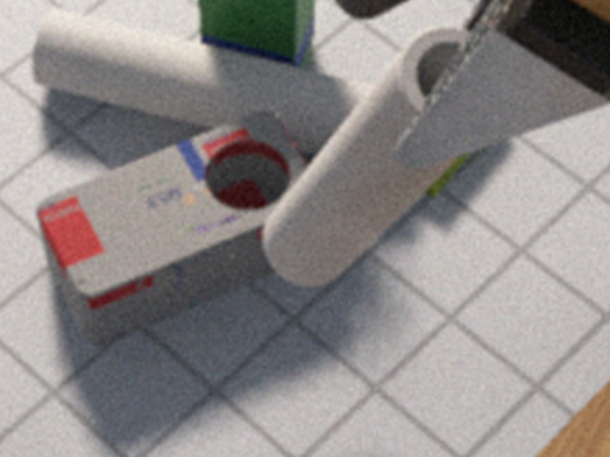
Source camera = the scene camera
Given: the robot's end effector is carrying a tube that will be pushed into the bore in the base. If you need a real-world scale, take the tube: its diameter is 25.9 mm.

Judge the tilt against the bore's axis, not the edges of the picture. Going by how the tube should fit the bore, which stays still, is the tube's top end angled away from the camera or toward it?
The top end is angled 14 degrees toward the camera.

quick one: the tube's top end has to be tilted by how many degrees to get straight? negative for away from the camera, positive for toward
-14°

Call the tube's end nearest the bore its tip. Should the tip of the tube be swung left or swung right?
It should be swung right.

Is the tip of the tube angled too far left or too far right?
Too far left

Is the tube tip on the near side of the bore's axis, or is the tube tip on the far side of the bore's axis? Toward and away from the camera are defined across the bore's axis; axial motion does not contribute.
Near side

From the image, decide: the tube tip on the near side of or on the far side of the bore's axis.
Near side
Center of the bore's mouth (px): (247, 175)
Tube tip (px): (306, 243)
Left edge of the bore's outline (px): (204, 174)
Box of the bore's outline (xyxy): [204, 140, 290, 211]
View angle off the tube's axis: 24 deg
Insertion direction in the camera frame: [0.01, 0.53, 0.85]
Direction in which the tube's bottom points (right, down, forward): [-0.24, 0.29, 0.93]
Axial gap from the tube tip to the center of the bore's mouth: 14.8 mm
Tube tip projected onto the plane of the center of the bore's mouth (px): (305, 270)
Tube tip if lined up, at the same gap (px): (247, 146)
